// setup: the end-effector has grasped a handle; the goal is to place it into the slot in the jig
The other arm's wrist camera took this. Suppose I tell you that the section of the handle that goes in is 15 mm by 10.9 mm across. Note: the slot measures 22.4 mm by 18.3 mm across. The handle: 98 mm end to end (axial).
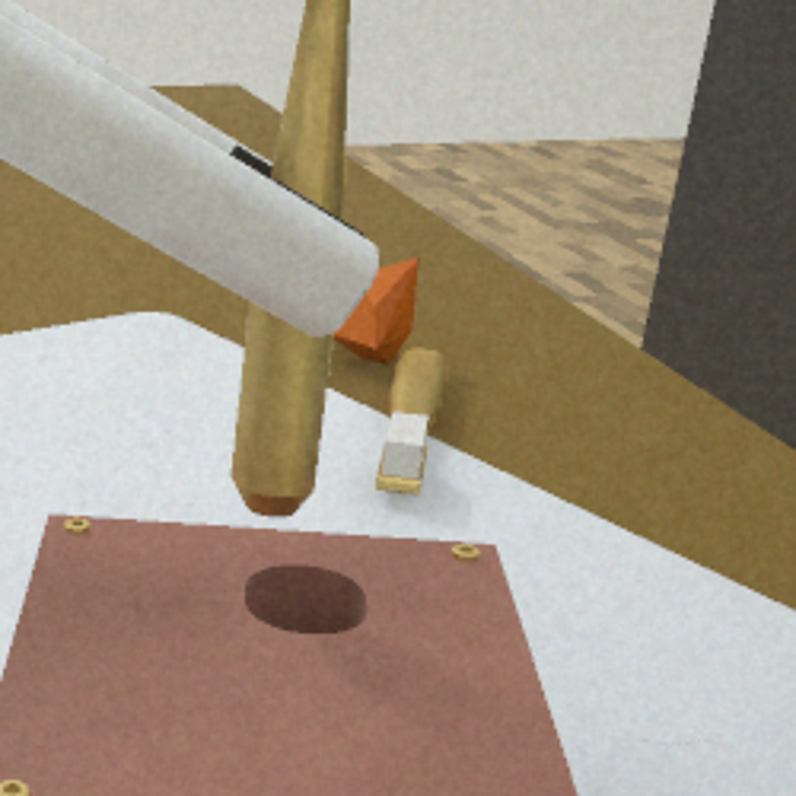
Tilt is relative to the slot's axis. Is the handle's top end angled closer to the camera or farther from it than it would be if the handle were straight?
It's angled farther from the camera.
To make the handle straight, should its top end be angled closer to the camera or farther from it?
It should be angled closer to the camera.
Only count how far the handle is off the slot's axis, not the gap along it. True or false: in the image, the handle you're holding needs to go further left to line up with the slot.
False
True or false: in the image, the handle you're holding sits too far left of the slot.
True
